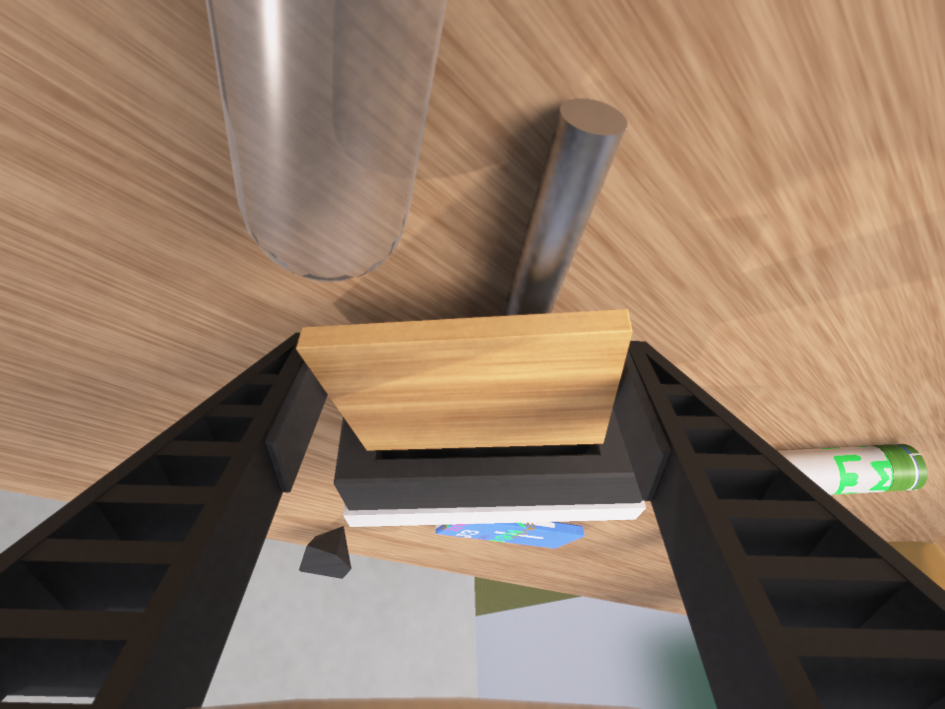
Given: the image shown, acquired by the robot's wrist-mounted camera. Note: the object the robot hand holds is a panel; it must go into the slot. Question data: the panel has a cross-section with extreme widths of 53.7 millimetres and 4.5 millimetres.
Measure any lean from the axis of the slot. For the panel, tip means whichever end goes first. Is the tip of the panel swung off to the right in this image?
Yes.
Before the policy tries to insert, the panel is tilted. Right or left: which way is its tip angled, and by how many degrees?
Right, 7 degrees
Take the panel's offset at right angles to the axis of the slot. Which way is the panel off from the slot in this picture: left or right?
left
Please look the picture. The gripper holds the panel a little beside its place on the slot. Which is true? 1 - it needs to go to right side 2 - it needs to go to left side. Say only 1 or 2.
1
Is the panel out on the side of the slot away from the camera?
No
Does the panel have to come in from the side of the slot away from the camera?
No
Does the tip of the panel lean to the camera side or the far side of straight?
It leans to the far side, by 2°.
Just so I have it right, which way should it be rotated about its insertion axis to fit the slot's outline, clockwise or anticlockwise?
Anticlockwise
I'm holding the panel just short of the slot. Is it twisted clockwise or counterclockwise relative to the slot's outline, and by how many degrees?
Clockwise, 3 degrees.
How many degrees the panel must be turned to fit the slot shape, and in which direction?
3° counterclockwise
